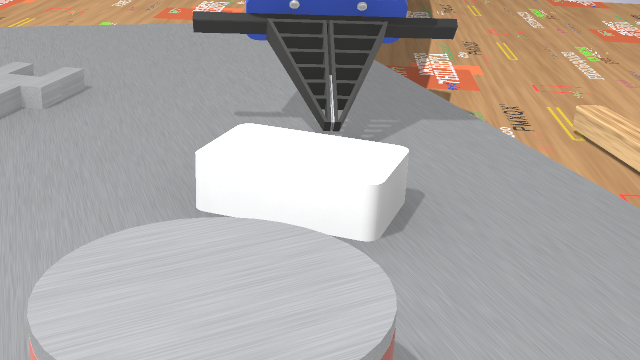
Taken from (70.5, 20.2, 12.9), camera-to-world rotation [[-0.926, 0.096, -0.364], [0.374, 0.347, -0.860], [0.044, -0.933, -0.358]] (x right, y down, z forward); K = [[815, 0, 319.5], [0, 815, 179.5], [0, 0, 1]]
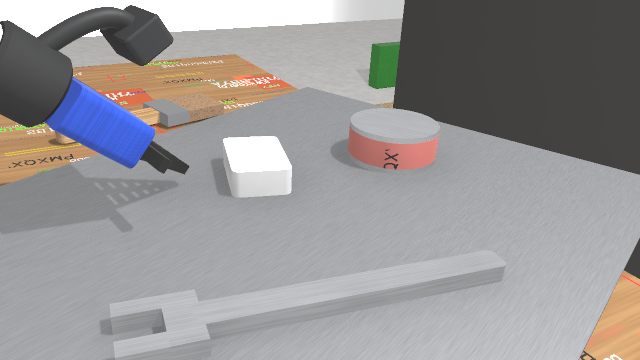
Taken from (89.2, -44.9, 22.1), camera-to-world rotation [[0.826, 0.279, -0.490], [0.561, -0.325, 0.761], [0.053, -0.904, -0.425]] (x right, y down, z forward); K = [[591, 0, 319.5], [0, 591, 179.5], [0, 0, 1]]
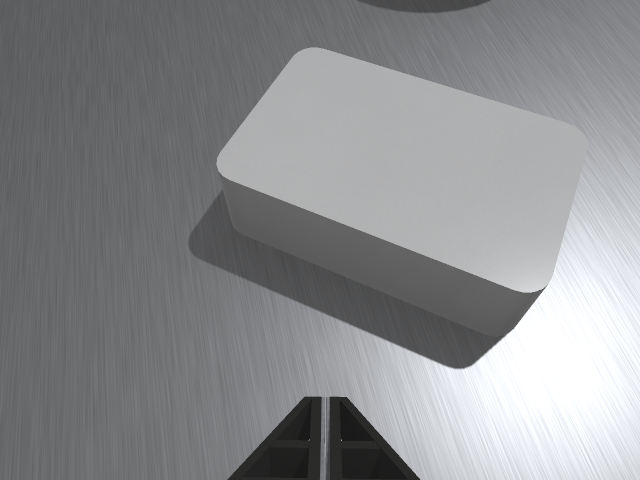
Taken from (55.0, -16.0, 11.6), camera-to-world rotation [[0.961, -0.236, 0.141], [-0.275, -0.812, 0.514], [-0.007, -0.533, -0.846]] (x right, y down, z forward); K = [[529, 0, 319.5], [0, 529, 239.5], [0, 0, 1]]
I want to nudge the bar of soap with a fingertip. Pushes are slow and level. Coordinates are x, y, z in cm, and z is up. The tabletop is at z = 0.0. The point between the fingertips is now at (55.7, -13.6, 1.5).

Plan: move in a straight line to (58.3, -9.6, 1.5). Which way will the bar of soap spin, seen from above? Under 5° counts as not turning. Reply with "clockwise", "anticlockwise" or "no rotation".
no rotation
